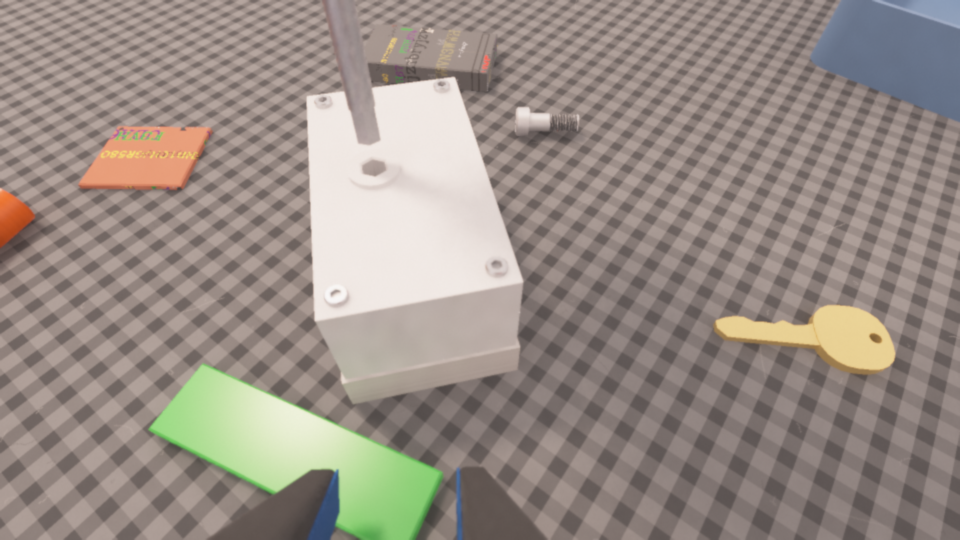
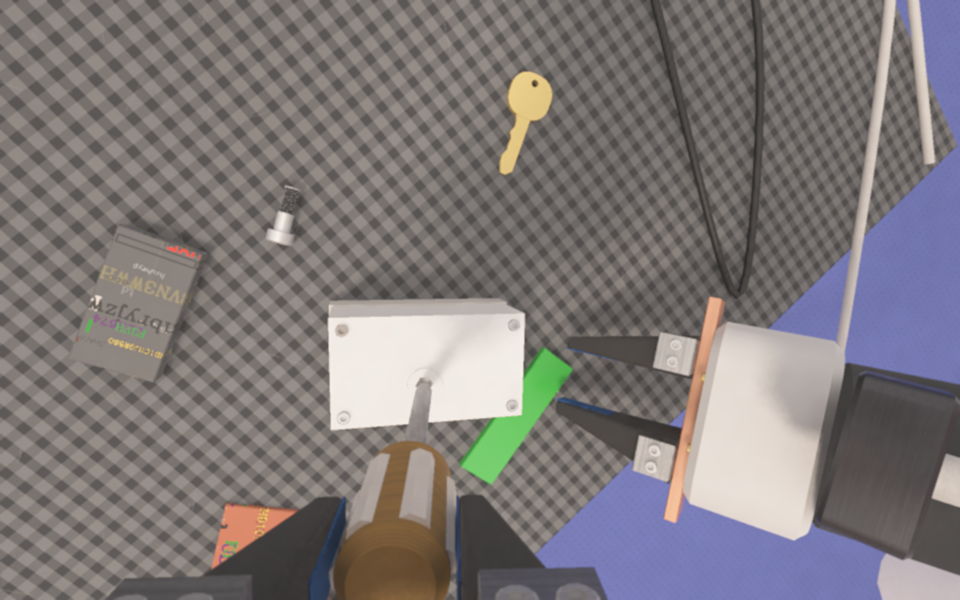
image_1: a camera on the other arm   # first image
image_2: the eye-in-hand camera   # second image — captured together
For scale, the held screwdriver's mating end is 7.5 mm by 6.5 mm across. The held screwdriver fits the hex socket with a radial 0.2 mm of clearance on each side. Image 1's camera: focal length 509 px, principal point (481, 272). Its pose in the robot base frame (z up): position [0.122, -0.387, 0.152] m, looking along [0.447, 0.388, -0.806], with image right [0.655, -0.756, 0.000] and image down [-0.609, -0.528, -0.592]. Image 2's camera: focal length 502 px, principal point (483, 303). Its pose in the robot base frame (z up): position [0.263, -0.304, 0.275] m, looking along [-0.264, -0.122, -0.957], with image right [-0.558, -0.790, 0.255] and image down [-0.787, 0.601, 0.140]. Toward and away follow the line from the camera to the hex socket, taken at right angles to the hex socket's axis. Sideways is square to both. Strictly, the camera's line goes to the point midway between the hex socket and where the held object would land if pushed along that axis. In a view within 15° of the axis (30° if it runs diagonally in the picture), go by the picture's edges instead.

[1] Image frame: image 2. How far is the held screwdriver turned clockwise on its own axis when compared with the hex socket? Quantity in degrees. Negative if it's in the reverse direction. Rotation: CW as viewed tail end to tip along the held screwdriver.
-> 0
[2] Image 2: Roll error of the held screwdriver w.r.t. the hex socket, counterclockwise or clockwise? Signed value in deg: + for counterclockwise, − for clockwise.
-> 0
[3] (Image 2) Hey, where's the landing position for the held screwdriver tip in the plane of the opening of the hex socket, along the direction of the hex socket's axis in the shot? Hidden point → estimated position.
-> (421, 384)
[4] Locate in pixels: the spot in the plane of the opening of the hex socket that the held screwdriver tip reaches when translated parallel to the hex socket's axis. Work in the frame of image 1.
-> (374, 162)
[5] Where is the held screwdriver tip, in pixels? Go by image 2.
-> (423, 390)
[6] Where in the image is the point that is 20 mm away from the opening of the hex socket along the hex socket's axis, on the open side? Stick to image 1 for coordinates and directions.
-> (360, 108)
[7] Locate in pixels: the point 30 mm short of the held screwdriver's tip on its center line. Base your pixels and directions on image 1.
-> (344, 27)
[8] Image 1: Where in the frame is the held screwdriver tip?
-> (369, 140)
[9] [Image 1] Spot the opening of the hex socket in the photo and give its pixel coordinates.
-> (373, 166)
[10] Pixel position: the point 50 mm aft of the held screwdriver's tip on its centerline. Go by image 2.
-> (416, 436)
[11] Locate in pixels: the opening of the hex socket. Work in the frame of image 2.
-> (424, 385)
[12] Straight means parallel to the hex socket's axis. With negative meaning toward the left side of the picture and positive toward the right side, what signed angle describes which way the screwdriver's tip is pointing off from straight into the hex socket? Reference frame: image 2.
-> +10°
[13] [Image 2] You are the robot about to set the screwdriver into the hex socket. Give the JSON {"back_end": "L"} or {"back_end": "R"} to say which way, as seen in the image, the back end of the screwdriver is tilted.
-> {"back_end": "L"}
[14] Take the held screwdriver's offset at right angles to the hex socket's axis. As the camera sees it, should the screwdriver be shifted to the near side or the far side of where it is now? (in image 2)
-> the far side
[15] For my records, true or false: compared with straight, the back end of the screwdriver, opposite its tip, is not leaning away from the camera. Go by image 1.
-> False
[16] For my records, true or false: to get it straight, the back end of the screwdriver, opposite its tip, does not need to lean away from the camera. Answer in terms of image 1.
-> True
